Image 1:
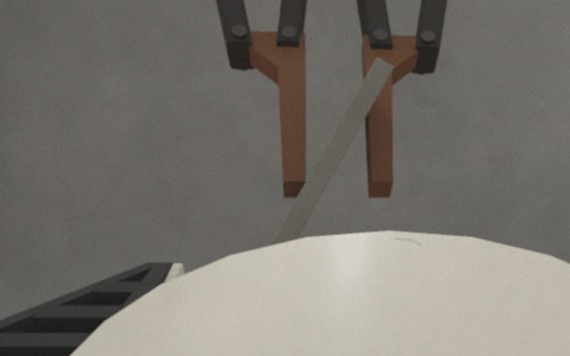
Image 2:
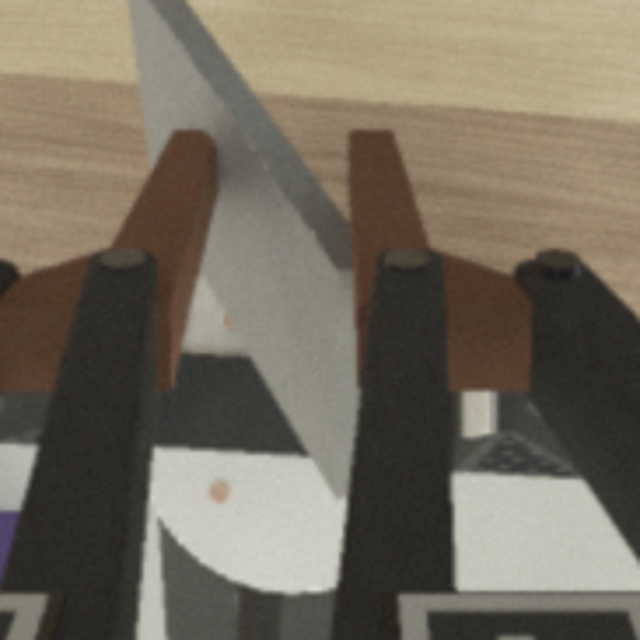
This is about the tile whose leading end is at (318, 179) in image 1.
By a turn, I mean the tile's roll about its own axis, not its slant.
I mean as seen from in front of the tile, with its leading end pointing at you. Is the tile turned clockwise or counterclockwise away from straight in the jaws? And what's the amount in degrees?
Clockwise, 29°
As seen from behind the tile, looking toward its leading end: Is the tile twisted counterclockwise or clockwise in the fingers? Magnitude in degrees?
Counterclockwise, 29°
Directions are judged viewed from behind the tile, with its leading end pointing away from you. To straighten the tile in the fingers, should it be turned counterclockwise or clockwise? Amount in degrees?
Clockwise, 29°
